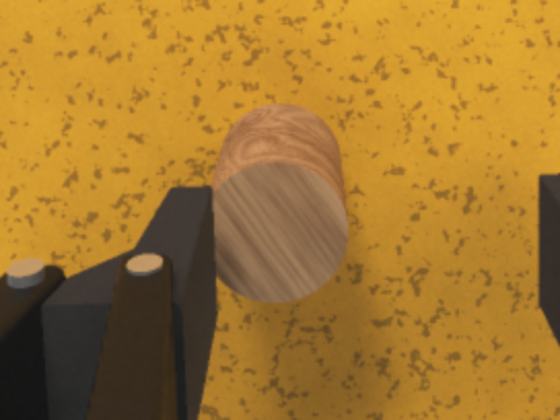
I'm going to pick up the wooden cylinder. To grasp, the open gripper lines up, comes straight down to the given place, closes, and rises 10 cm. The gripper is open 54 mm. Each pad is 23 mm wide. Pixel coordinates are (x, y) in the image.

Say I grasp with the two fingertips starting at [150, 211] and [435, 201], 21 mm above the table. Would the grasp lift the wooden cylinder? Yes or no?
Yes
